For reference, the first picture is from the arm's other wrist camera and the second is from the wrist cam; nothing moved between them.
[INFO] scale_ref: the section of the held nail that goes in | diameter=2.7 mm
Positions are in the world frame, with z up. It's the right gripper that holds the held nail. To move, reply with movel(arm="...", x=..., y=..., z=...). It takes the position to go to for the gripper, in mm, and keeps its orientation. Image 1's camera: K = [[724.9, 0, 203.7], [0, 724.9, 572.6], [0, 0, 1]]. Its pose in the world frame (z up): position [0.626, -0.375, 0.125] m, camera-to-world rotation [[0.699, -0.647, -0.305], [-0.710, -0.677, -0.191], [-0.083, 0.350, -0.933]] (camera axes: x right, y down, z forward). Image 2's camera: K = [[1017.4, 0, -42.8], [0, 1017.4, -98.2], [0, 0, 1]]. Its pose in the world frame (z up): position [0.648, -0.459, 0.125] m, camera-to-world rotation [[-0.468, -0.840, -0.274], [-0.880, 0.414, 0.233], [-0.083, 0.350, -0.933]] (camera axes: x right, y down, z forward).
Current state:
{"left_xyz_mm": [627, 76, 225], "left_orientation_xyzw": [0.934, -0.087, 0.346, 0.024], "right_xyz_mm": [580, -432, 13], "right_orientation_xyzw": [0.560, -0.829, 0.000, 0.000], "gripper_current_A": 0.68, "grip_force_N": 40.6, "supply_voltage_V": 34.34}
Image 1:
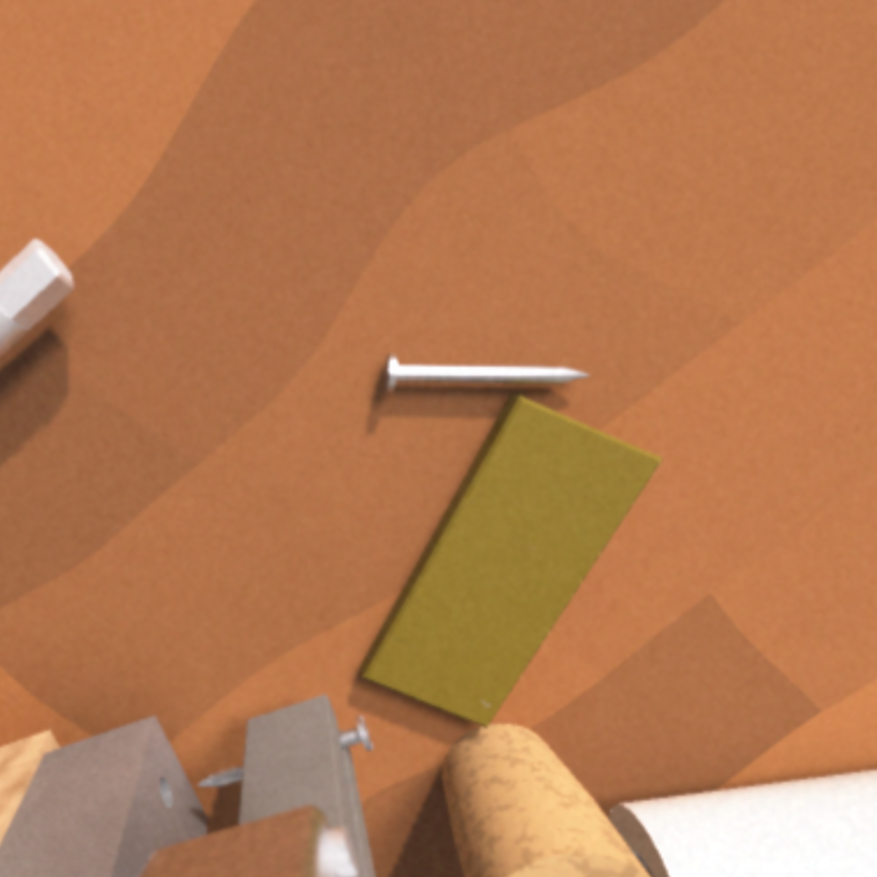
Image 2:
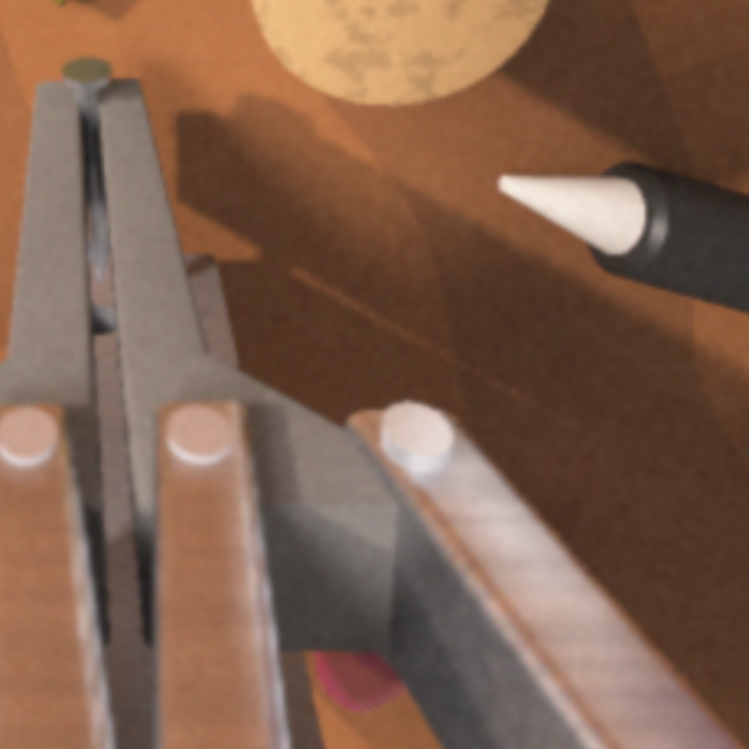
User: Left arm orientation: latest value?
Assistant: [0.934, -0.087, 0.346, 0.024]
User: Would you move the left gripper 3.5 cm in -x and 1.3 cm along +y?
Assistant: movel(arm="left", x=592, y=89, z=225)
